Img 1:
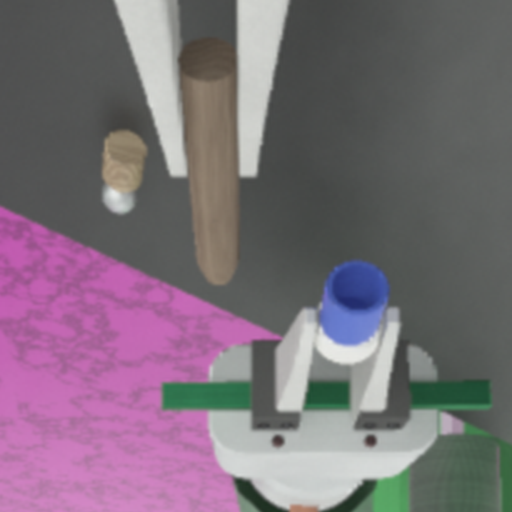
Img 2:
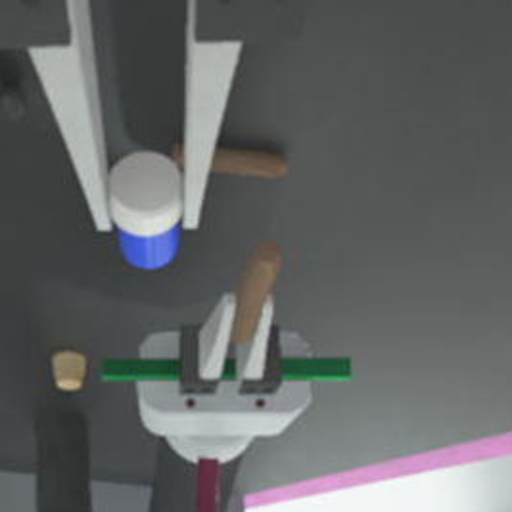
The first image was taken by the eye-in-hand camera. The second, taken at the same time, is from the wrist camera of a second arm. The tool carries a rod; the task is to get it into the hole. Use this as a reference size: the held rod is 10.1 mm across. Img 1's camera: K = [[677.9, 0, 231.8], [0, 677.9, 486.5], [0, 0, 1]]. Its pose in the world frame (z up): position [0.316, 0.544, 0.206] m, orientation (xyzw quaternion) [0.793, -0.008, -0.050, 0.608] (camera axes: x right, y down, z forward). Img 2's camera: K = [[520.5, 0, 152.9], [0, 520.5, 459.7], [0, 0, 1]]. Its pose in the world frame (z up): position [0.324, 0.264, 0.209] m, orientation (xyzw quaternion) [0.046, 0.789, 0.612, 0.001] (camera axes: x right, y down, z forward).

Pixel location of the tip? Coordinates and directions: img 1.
(218,273)
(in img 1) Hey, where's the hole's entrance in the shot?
(357,287)
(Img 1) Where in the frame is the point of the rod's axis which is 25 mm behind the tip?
(215,198)
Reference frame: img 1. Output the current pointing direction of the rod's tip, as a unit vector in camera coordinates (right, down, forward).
[0.01, 0.33, 0.94]
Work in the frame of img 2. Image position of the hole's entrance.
(149,244)
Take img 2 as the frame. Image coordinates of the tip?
(267,251)
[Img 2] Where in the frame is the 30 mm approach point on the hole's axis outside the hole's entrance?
(152,299)
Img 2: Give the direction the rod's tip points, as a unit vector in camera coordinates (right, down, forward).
[-0.02, -0.18, -0.98]
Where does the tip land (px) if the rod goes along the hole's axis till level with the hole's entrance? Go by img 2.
(271,239)
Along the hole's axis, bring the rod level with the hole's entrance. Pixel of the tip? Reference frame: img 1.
(219,285)
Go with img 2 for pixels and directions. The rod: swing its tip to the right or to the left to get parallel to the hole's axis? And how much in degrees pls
1° left
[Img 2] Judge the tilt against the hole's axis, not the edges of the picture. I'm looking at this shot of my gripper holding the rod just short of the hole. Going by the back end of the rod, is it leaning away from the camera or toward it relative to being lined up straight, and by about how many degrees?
Away from the camera, 3°
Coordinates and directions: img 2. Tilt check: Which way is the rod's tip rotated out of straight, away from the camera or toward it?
The tip is rotated 3° toward the camera.
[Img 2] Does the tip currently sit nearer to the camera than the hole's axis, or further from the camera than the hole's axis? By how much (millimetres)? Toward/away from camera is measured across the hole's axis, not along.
5.0 mm further
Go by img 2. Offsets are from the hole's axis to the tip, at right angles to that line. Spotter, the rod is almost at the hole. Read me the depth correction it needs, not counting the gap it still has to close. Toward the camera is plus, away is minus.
+5.0 mm
